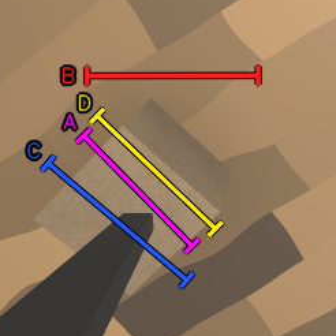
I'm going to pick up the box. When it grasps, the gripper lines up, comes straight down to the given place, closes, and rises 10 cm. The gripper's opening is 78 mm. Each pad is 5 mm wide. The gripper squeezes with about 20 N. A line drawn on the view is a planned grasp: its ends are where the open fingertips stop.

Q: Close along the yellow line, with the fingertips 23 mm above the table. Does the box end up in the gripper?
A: Yes
